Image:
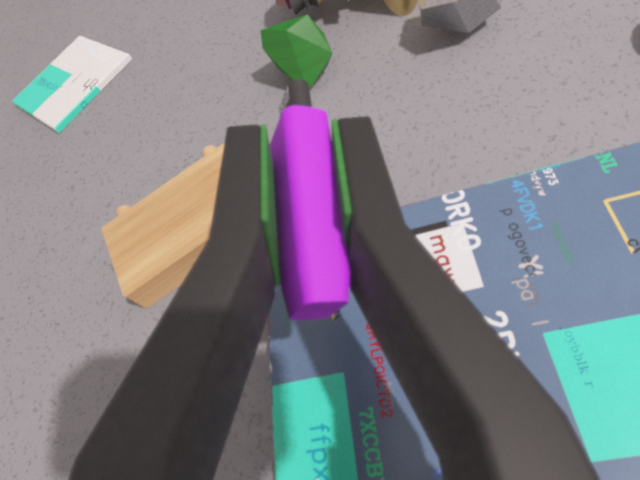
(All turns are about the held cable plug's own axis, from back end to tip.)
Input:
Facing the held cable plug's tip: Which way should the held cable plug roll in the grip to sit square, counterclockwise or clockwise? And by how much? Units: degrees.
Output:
Clockwise, 19°
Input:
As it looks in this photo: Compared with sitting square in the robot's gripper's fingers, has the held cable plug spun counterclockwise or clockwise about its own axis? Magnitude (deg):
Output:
Clockwise, 19°
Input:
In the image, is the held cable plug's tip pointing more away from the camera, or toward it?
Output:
Away
